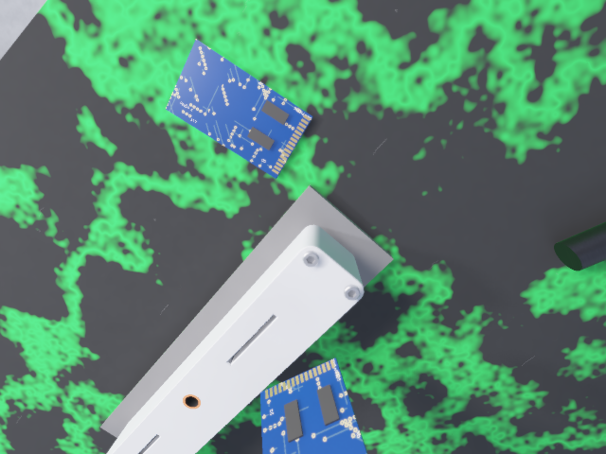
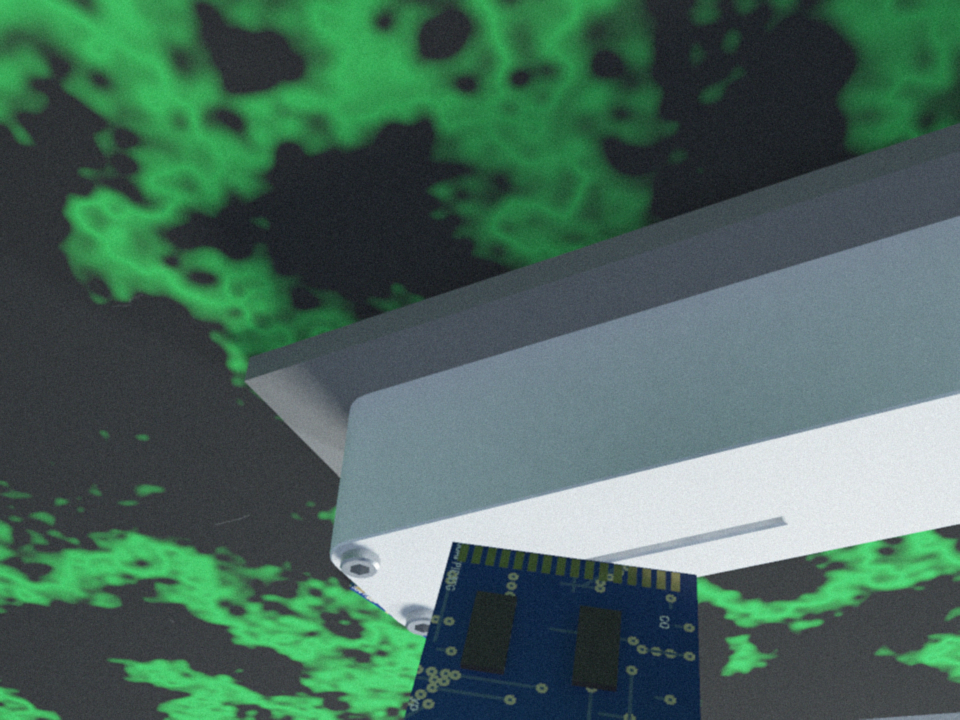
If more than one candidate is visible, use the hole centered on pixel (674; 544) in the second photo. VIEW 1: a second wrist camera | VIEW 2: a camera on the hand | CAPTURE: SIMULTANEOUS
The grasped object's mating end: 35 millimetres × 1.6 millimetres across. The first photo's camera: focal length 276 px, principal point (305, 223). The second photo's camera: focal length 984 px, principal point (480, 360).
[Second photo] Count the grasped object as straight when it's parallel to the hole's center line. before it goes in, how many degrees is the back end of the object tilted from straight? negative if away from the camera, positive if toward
+17°

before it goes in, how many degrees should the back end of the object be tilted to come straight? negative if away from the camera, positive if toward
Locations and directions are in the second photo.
-17°

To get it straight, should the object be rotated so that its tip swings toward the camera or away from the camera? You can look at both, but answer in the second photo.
Toward the camera

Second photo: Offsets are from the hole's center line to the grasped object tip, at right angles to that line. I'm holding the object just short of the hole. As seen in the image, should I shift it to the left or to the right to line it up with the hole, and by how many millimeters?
To the right, 16 mm

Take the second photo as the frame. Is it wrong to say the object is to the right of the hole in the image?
Yes

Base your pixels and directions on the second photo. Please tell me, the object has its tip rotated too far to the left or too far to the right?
Too far to the right.

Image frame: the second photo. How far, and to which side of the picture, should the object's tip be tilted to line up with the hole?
6° to the left

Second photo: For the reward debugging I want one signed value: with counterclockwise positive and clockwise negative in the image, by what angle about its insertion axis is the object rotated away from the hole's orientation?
-25°

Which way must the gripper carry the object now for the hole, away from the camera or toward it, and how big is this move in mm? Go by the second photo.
Away from the camera, 18 mm.
